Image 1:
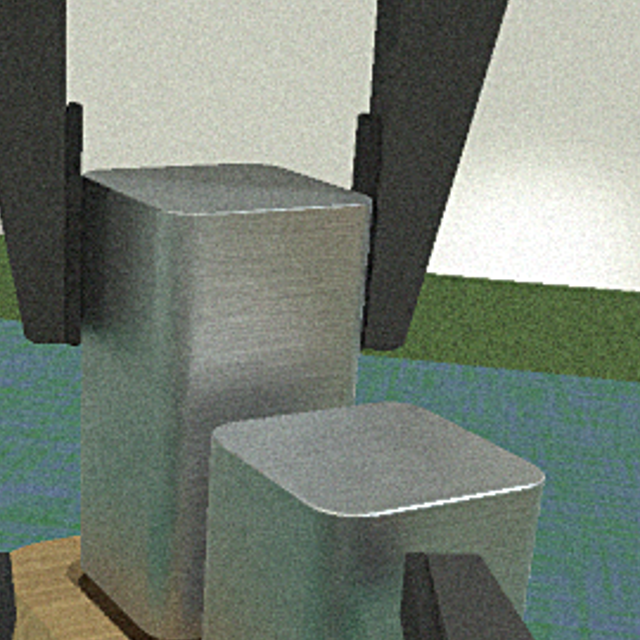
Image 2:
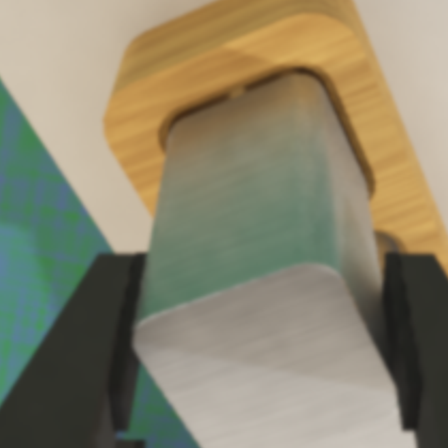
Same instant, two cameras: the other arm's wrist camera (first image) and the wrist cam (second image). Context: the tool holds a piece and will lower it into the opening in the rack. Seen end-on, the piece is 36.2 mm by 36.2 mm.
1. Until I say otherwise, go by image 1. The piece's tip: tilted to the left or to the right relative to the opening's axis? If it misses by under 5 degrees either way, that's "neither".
neither
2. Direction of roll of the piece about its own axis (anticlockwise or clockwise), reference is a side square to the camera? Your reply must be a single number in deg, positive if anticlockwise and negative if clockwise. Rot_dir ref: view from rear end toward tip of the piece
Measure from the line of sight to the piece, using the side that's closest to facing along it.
29
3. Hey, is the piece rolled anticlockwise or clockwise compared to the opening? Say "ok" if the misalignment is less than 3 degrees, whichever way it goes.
ok
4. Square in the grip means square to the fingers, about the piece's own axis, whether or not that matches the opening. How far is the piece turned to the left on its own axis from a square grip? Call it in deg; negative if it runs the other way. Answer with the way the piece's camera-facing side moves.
-24
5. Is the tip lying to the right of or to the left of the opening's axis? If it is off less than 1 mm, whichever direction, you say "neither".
neither
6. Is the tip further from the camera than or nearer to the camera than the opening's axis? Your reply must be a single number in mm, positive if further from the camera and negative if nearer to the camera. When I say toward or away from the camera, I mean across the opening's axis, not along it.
0
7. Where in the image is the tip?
(206, 582)
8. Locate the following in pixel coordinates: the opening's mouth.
(205, 588)
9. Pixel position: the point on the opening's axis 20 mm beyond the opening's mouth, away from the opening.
(210, 481)
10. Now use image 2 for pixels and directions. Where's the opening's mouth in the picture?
(268, 162)
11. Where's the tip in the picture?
(269, 165)
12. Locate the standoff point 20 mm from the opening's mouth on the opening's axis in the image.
(268, 211)
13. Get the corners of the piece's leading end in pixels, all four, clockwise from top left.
(158, 128), (313, 64), (374, 200), (230, 253)
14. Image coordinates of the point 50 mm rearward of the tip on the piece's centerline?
(268, 304)
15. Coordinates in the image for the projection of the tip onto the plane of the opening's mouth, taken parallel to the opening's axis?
(269, 162)
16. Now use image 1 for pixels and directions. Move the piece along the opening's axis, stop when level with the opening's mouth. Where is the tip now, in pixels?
(206, 588)
